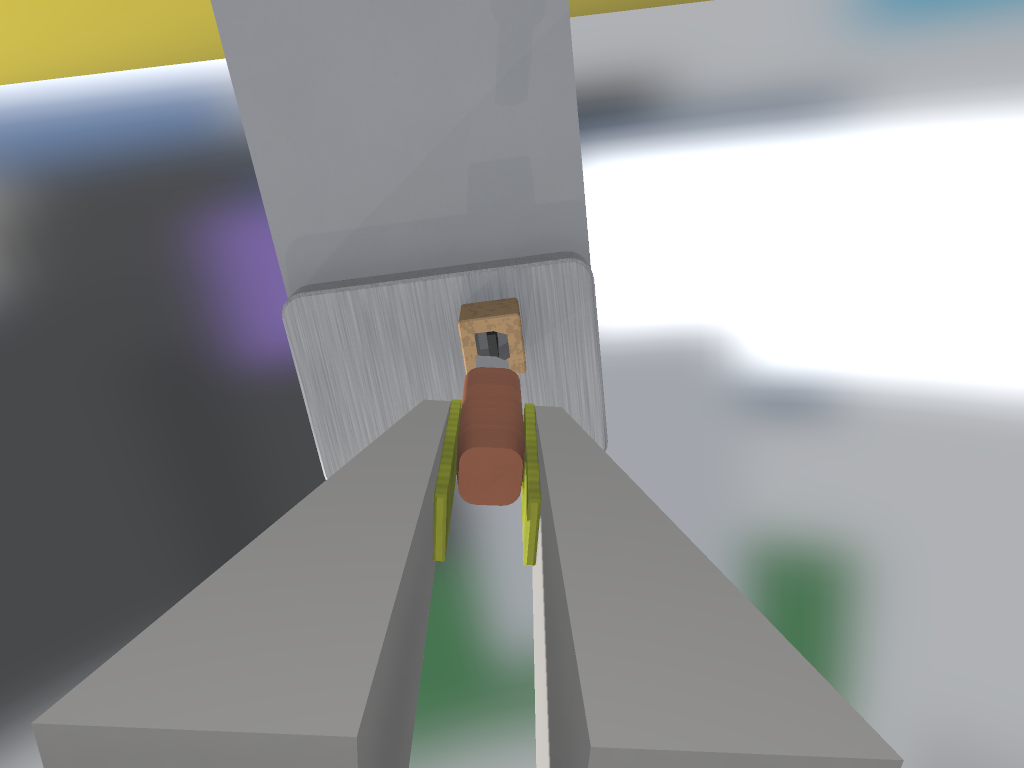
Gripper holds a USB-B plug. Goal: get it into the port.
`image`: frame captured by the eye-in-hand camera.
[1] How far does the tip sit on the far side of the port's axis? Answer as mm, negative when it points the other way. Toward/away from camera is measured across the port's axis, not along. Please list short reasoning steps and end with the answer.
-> Tip at [491, 372], port at [492, 348]
Gap along the axis ≈ 16.0 mm
Pushed straight in, it lands at [492, 348]
Its miss has a component of 0.1 px farther from the camera
Scale that way ≈ 3.78 px/mm
Offset = 0.1 / 3.78 = 0.0 mm
=> 0.0

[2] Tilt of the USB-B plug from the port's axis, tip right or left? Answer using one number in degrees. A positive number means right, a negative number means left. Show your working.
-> Tip at [491, 372]
30 mm back along its center line: [491, 431]
If it were straight, that would be at [491, 431]
The difference has a component of 0.0 px left
At about 5.29 px/mm, that's 0.0 / 5.29 = 0.0 mm
Its tail end leans asin(0.0 / 30) = 0° that way
=> 0

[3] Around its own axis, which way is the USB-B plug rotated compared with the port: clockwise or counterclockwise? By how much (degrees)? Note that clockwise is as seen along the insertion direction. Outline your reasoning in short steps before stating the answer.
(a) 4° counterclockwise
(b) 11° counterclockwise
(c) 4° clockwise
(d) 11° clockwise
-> Across its tip, its midline runs from [475, 371] to [507, 373]
Matched to the port, that would run from [476, 374] to [507, 370]
So it's rolled about 11° clockwise
=> d
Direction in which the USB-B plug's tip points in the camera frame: [-0.02, -0.39, 0.92]
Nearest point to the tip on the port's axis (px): [492, 372]
